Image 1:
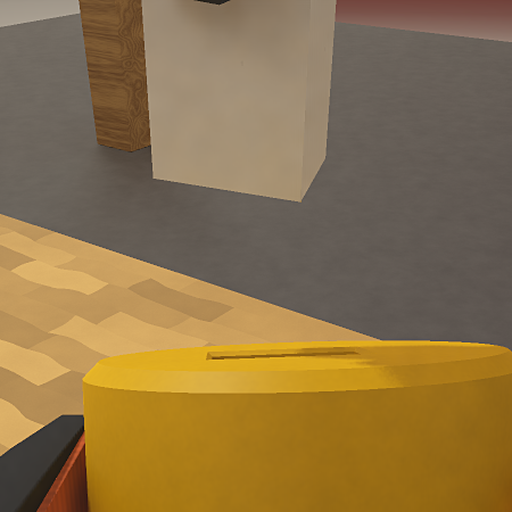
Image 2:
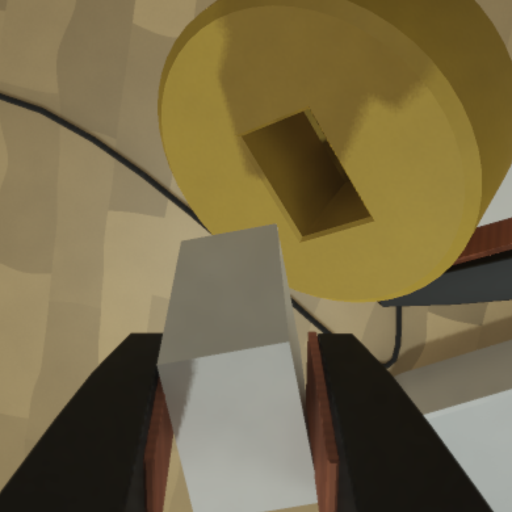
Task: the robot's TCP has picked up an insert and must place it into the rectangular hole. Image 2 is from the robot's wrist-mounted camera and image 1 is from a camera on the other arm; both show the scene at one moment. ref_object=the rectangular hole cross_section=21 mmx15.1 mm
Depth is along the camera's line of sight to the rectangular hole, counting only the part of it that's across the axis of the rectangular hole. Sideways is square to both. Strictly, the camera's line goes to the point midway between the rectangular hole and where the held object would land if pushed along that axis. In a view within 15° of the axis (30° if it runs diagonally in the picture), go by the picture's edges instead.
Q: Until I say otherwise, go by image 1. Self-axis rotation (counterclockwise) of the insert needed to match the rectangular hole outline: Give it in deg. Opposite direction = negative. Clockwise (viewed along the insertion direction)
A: 20

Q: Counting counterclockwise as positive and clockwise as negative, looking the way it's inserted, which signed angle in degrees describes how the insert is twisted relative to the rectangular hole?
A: -20°

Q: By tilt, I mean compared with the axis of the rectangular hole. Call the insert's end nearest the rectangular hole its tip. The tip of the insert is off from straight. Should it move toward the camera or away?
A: toward

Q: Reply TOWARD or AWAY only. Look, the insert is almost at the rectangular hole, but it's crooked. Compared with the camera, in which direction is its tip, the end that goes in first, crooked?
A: AWAY

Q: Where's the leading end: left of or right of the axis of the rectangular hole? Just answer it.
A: Left

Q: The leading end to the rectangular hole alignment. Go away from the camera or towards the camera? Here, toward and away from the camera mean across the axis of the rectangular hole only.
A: Towards

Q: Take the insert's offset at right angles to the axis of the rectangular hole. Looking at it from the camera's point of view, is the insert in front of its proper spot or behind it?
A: behind

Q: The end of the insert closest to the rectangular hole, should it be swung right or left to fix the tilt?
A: It should be swung right.

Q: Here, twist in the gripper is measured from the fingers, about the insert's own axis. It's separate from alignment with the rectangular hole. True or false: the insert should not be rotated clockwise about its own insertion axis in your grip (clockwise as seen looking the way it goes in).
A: False

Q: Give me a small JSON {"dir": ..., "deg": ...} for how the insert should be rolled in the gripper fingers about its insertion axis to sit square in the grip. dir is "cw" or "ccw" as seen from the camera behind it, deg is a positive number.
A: {"dir": "cw", "deg": 11}
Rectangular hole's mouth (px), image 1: (287, 352)
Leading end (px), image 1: (242, 167)
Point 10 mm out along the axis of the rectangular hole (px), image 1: (285, 280)
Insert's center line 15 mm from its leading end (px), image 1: (242, 59)
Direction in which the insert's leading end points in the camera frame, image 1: [-0.05, 0.80, 0.60]
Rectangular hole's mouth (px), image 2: (303, 178)
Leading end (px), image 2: (241, 294)
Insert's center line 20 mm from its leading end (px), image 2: (241, 350)
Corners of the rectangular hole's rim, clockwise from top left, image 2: (239, 138), (307, 110), (369, 218), (300, 238)
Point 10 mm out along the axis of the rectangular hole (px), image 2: (277, 209)
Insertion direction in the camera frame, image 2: [0.47, -0.56, 0.68]
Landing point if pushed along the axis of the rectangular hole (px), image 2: (313, 206)
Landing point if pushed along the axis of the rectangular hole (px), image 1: (248, 353)

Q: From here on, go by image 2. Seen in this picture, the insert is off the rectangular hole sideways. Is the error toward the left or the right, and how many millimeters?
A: Toward the right, 4.3 mm

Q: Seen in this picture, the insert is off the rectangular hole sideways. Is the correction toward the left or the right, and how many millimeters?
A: Toward the left, 4.3 mm

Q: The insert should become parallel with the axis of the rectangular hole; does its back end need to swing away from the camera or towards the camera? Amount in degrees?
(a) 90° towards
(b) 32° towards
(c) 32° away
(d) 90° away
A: c

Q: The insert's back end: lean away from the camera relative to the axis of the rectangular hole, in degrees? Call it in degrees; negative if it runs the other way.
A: -32
